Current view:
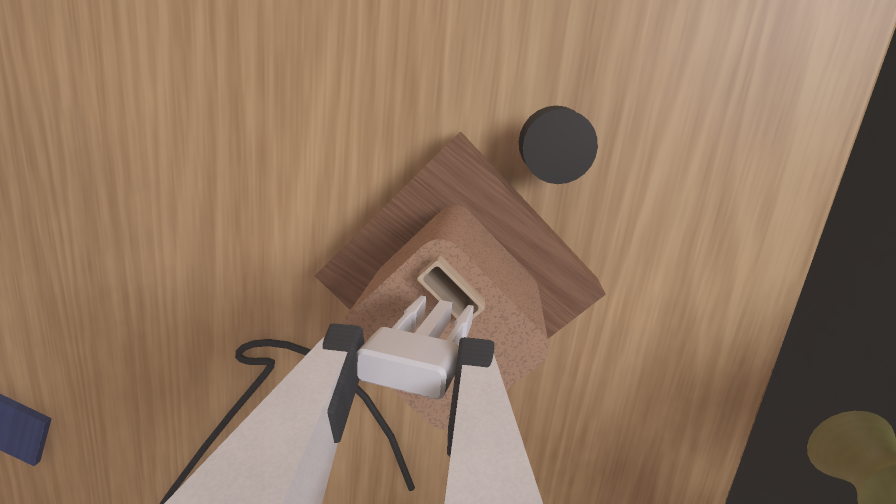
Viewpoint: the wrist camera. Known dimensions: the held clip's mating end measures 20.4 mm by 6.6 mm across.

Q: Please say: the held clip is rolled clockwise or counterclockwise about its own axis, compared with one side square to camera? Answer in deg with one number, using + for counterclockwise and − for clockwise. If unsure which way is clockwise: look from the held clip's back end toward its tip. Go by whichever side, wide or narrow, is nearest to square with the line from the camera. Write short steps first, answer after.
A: Across its tip, its midline runs from (419, 304) to (472, 315)
Square to the camera, that would run from (423, 293) to (468, 326)
So it's rolled about 28° counterclockwise
Final answer: +28
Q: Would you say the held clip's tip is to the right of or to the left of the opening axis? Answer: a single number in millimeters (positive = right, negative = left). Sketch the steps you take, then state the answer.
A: Tip at (445, 309), opening at (450, 293)
Gap along the axis ≈ 8.9 mm
Pushed straight in, it lands at (448, 299)
Its miss has a component of 0.8 px left
Scale that way ≈ 2.89 px/mm
Offset = 0.8 / 2.89 = 0.3 mm
Final answer: -0.3
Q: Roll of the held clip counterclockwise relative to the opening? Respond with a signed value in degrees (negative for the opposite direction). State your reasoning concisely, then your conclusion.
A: Across its tip, its midline runs from (419, 304) to (472, 315)
Matched to the opening, that would run from (427, 289) to (464, 330)
So it's rolled about 41° counterclockwise
Final answer: +41
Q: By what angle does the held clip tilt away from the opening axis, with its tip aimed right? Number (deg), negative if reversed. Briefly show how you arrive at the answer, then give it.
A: Tip at (445, 309)
30 mm back along its center line: (415, 351)
If it were straight, that would be at (434, 354)
The difference has a component of 18.8 px left
At about 3.65 px/mm, that's 18.8 / 3.65 = 5.2 mm
Its back end leans asin(5.2 / 30) = 10° that way, so its tip points right
Final answer: +10
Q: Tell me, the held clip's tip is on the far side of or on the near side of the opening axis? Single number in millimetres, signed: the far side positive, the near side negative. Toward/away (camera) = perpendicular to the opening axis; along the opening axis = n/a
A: +2.2
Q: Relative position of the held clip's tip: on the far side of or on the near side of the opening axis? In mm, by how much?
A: far side, 2.2 mm
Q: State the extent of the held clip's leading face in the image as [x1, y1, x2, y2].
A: [419, 295, 473, 324]
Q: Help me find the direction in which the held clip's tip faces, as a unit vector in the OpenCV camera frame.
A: [0.28, -0.29, 0.92]
